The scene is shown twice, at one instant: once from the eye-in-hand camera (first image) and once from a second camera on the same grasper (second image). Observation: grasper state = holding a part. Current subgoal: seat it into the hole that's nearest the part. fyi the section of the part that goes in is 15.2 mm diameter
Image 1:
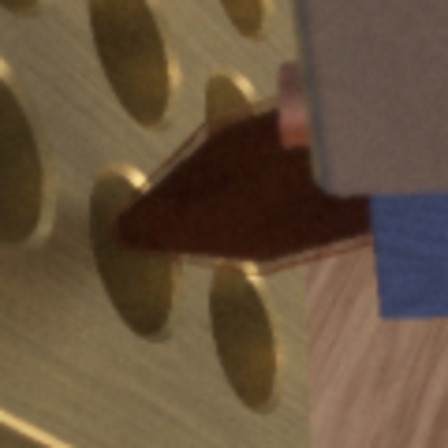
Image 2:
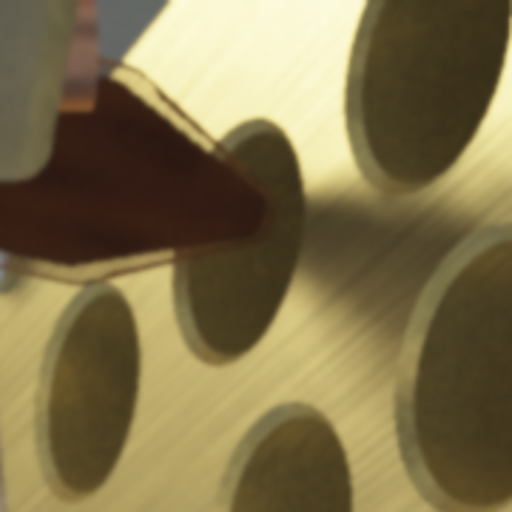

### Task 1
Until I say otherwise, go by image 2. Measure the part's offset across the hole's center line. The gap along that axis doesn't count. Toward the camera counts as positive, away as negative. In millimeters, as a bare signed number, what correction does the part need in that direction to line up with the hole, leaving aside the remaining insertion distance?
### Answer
-3.4
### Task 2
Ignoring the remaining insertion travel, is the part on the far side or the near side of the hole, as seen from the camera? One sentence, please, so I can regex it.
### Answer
It is on the near side.
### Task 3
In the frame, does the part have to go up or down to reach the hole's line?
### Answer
It has to go down in the frame.
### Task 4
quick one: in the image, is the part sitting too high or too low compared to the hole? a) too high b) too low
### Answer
a
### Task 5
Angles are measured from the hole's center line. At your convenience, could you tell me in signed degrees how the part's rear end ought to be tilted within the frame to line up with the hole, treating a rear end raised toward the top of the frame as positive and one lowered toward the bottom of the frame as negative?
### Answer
-3°
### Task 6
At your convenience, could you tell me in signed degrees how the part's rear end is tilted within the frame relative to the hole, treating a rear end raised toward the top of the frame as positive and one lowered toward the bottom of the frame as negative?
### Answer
+3°
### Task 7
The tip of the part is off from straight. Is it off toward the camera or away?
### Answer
away
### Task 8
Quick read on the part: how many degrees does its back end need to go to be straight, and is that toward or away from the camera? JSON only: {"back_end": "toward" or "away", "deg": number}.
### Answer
{"back_end": "away", "deg": 4}
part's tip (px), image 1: (120, 233)
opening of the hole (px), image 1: (138, 252)
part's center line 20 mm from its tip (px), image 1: (298, 178)
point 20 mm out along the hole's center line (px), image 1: (324, 207)
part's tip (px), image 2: (261, 216)
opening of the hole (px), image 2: (235, 242)
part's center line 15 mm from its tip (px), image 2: (82, 171)
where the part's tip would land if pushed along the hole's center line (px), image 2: (265, 217)
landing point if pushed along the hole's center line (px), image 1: (117, 233)
